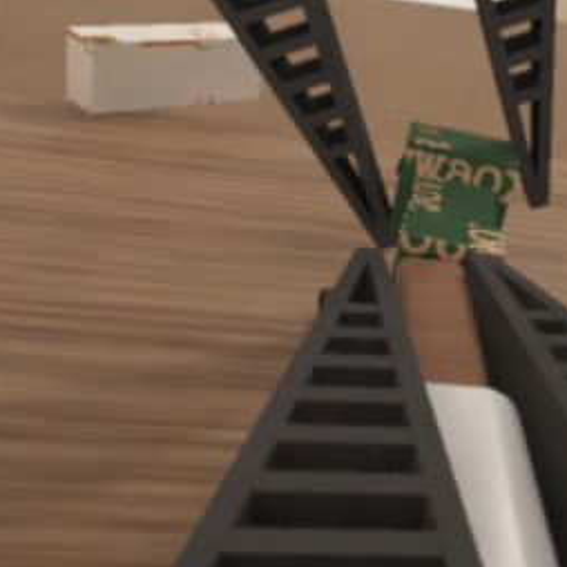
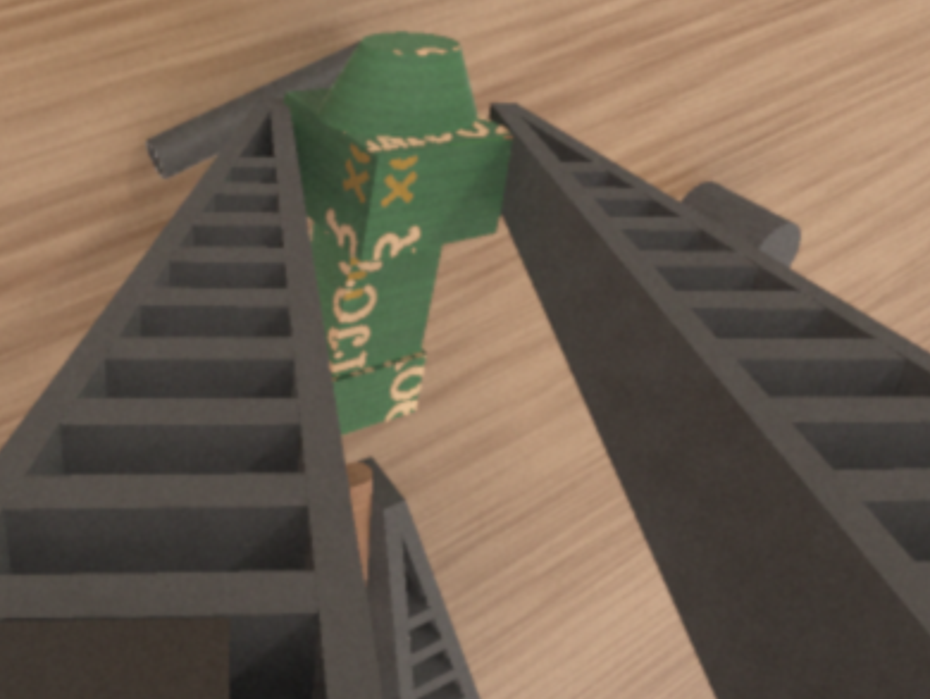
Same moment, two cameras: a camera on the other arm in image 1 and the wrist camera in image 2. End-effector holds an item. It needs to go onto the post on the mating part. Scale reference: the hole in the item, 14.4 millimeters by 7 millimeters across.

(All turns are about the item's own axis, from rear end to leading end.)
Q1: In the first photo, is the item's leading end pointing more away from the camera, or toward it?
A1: toward
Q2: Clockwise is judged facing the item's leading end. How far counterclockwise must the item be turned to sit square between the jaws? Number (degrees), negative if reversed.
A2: 28
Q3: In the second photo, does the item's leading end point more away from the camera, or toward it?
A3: away
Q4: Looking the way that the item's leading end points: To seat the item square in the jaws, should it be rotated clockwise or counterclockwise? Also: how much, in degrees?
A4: 28 degrees clockwise
